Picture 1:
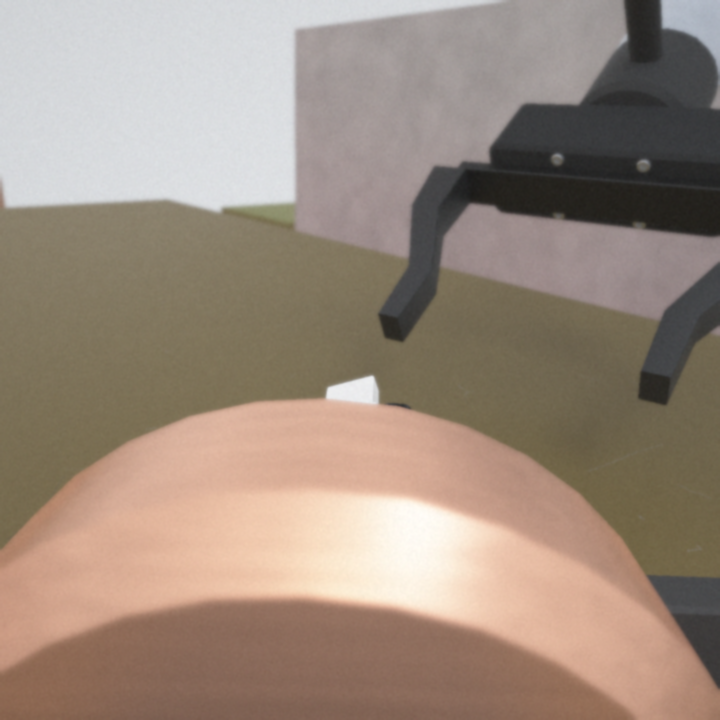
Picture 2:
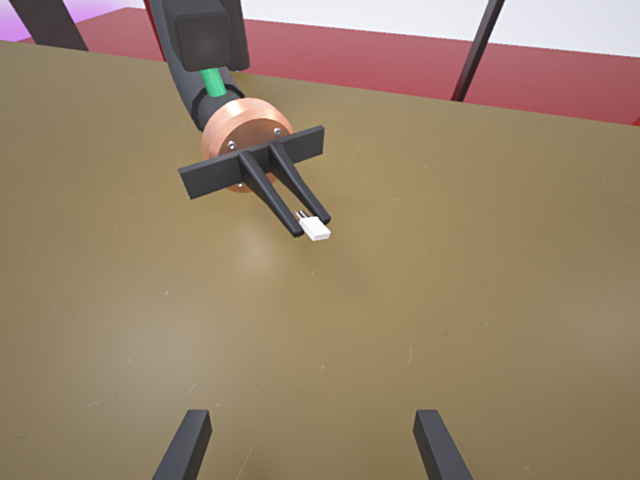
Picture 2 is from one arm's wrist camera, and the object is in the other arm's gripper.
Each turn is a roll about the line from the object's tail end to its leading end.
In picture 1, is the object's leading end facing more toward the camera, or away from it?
away
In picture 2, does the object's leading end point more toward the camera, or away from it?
toward
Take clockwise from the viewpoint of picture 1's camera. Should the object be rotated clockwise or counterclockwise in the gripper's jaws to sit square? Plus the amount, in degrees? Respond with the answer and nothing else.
clockwise, 19°
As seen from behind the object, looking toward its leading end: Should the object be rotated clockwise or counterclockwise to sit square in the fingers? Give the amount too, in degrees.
clockwise, 19°
